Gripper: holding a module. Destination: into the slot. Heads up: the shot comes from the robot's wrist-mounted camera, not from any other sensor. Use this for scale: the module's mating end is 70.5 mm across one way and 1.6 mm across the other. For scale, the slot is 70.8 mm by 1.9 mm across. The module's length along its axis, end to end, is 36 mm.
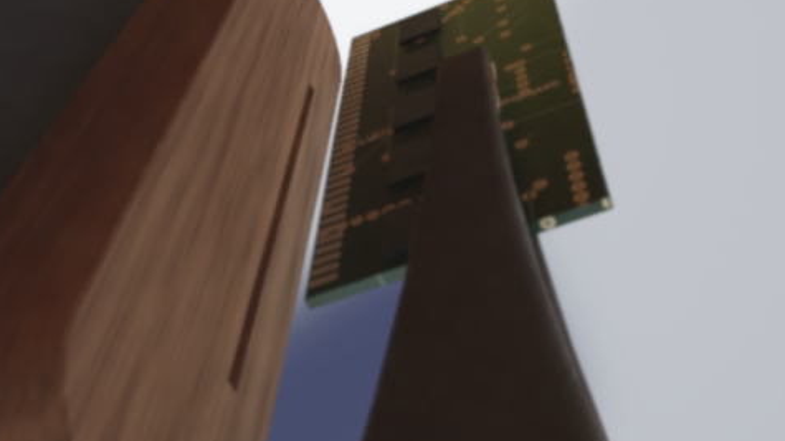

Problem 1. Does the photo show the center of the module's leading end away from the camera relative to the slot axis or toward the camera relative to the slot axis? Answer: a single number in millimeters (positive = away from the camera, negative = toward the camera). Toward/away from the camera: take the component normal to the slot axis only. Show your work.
Leading end at (334, 144), slot at (281, 201)
Gap along the axis ≈ 7.0 mm
Pushed straight in, it lands at (290, 160)
Its miss has a component of 22.4 px away from the camera
Scale that way ≈ 2.47 px/mm
Offset = 22.4 / 2.47 = 9.1 mm
Answer: 9.1
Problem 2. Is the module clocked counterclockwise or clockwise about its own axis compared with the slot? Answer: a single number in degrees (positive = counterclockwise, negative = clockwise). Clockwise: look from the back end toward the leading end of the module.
1
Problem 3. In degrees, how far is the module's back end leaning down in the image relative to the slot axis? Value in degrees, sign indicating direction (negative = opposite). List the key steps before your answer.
Leading end at (334, 144)
30 mm back along its center line: (530, 73)
If it were straight, that would be at (530, 73)
The difference has a component of 0.5 px up in the image
At about 7.21 px/mm, that's 0.5 / 7.21 = 0.1 mm
Its back end leans asin(0.1 / 30) = 0° that way
Answer: 0
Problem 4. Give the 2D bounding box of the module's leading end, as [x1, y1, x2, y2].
[304, 41, 353, 302]
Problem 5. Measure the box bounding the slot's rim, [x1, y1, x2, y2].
[229, 83, 313, 385]
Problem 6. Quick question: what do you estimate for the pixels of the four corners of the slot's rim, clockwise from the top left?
(308, 83), (313, 93), (237, 385), (229, 373)
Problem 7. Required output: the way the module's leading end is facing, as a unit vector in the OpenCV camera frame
[-0.92, 0.34, 0.18]
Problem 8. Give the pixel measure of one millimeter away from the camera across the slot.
2.6
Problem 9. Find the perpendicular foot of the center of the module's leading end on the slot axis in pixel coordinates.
(327, 184)
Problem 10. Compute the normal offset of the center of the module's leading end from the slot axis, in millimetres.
10.3
